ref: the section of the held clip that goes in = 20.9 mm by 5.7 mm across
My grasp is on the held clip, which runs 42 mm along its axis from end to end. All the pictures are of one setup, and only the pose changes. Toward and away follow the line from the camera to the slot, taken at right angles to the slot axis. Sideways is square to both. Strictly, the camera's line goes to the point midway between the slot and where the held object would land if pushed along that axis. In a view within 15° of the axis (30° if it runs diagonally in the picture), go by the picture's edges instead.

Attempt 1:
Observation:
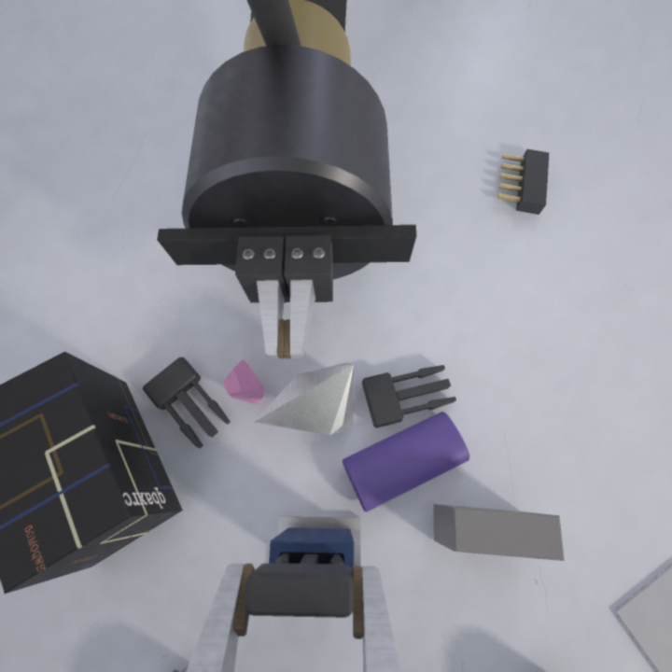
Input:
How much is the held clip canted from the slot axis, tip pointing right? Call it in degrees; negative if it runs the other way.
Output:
0.0
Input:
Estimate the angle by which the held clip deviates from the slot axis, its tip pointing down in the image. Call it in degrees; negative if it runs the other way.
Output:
0.0
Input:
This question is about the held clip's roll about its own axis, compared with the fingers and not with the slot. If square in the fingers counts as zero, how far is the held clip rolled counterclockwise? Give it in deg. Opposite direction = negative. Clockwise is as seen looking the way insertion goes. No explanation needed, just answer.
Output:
0.0
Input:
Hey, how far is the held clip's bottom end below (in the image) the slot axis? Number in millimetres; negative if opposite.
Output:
0.0
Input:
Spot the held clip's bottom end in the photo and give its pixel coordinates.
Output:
(311, 563)
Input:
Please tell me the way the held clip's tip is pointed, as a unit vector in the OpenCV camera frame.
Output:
[0.01, 0.36, 0.93]
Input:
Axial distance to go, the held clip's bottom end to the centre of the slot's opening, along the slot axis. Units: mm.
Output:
Can't tell exactly when looking along the axis: probably 0 to 13 mm. A side view would help.

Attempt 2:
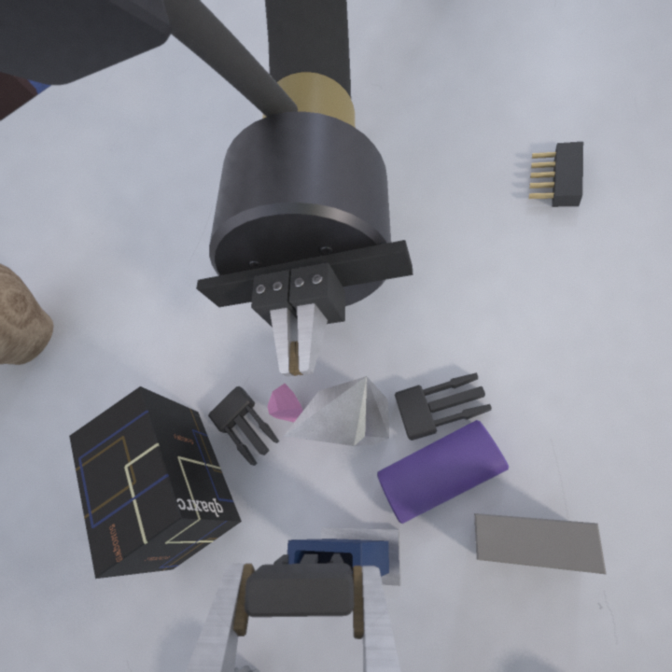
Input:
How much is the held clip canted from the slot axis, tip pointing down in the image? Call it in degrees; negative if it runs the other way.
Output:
-7.8
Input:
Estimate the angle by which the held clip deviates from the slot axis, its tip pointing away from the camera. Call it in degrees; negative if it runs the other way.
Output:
15.6
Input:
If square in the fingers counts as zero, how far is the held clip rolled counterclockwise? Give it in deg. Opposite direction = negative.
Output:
1.7
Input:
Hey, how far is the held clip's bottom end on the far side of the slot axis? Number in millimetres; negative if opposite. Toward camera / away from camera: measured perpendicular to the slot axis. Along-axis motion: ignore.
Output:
-0.1
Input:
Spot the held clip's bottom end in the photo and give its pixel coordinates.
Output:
(311, 563)
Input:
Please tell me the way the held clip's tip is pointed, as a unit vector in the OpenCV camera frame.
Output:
[0.01, 0.36, 0.93]
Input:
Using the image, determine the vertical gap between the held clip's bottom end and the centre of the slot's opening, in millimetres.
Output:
12.2 mm

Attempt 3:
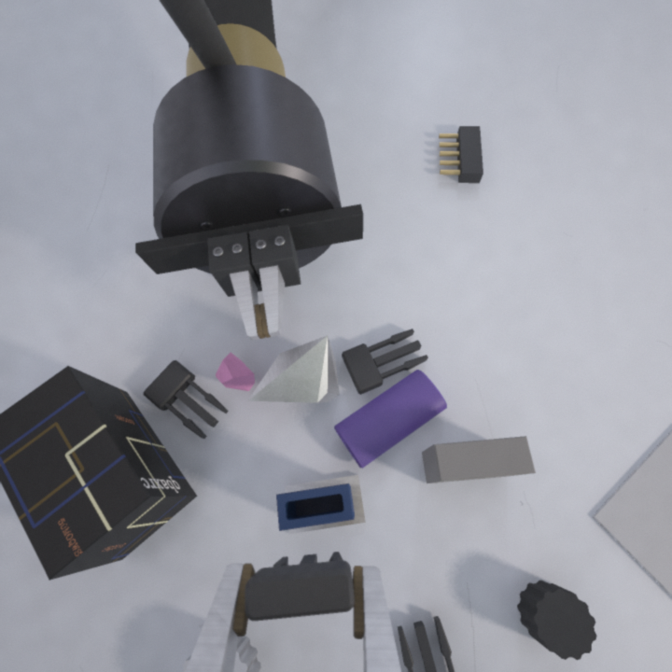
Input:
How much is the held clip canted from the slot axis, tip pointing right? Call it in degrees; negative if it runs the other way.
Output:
-2.2
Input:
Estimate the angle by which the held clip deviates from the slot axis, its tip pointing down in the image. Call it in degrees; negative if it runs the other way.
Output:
-0.5
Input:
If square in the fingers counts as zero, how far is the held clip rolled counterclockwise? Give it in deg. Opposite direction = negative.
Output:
5.9
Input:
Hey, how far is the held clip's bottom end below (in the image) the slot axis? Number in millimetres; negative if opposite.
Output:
16.7
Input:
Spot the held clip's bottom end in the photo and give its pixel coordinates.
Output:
(311, 563)
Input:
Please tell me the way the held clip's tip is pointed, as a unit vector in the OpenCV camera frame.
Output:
[0.01, 0.36, 0.93]
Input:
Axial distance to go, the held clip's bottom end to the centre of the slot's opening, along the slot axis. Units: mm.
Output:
Can't tell exactly when looking along the axis: probably 11 to 28 mm. A side view would help.

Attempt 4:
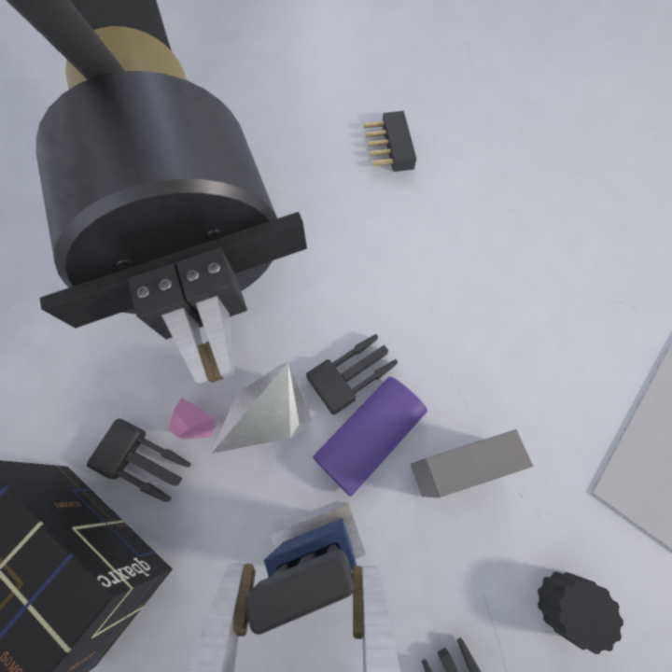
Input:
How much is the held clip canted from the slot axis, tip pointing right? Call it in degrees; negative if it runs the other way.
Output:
0.0
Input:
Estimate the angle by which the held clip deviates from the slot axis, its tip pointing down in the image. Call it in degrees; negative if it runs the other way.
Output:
0.0
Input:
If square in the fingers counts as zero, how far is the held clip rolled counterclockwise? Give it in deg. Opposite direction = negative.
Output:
21.1
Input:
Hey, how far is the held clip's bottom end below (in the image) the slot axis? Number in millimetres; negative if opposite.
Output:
-0.1
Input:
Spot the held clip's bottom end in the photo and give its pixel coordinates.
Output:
(311, 563)
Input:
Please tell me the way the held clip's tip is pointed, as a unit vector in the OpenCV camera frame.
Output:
[0.01, 0.36, 0.93]
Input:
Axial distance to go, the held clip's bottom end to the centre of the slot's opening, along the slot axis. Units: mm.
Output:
Can't tell exactly when looking along the axis: probably 0 to 13 mm. A side view would help.

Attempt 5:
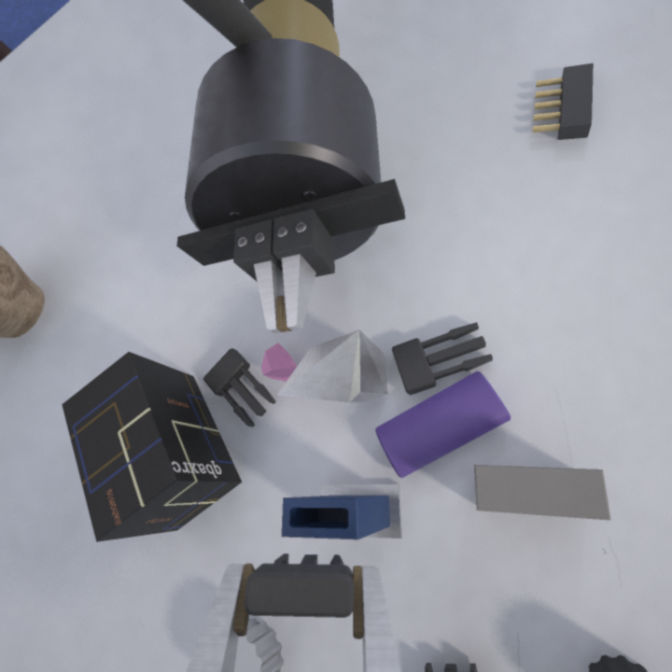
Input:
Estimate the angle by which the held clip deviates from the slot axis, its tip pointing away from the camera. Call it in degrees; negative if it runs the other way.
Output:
18.0
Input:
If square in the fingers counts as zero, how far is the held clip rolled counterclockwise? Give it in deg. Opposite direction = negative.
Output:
0.0
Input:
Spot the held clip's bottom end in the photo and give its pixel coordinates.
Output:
(311, 563)
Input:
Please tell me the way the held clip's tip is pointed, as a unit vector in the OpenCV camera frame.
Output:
[0.01, 0.36, 0.93]
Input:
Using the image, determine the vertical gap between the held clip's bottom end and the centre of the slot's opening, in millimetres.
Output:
3.5 mm
